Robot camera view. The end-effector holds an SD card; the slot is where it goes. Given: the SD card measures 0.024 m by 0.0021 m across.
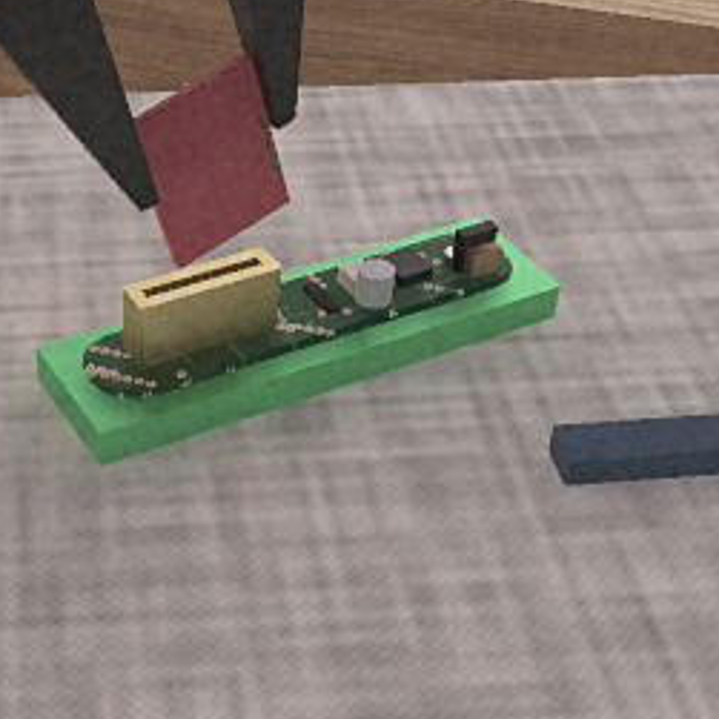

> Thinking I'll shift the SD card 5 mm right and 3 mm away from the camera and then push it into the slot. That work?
Not yet. That move goes the wrong way. Tilt the SD card's back end 16° right and 9° away from the camera, pivoting on its leading end. Move the SD card 5 mm left and 3 mm away from the camera. Then slide it straight in.
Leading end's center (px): (232, 233)
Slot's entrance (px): (202, 277)
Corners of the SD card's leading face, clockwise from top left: (174, 265), (284, 196), (290, 202), (179, 271)
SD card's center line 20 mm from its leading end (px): (205, 146)
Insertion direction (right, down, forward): [-0.01, 0.73, 0.69]
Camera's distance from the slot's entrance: 28.7 cm
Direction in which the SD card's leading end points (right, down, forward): [0.27, 0.60, 0.76]
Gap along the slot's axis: 11 mm
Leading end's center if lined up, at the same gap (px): (204, 224)
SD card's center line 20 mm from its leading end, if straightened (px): (237, 133)
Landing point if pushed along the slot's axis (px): (230, 286)
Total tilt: 18°
